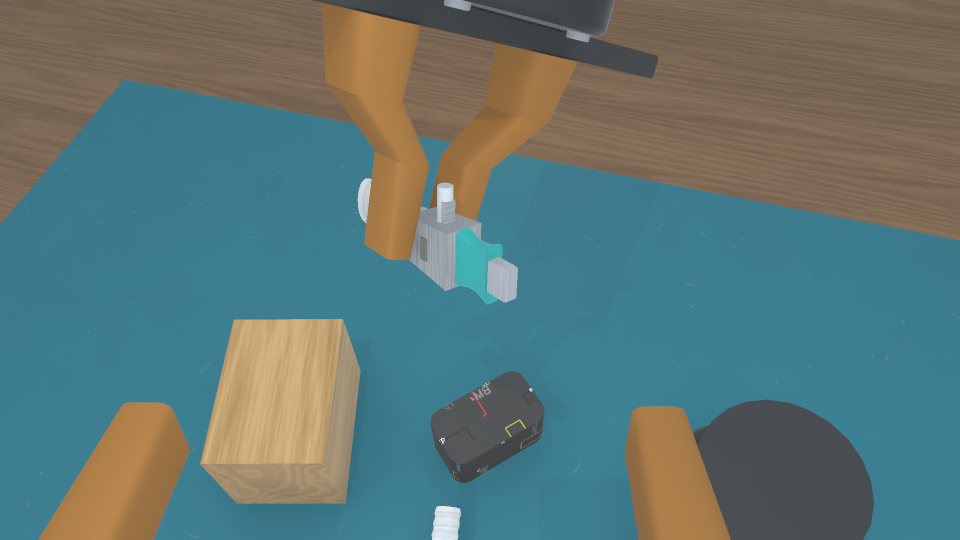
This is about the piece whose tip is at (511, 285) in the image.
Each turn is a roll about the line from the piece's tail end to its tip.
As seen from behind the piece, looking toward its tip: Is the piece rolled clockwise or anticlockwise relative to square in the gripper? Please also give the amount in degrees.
Clockwise, 15°
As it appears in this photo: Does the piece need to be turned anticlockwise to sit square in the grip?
No
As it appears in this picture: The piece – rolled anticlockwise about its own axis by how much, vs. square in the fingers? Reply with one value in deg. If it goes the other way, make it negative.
+15
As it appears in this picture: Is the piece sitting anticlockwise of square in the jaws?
Yes
